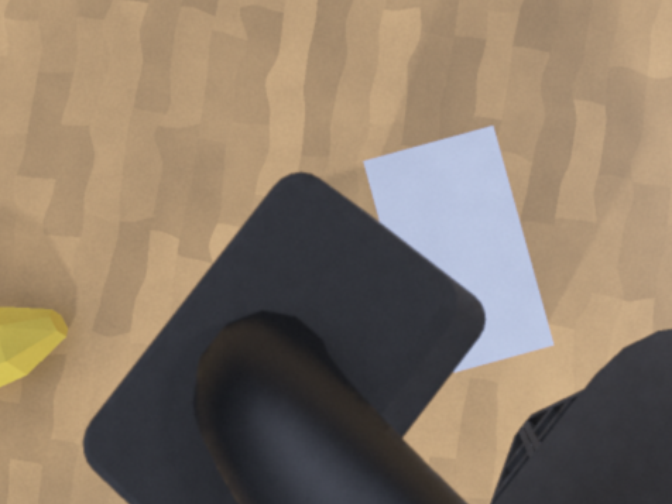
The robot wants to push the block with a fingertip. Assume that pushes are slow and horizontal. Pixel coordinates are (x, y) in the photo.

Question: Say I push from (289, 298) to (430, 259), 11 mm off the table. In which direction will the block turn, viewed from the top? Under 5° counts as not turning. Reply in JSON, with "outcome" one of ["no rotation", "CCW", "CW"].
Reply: {"outcome": "no rotation"}
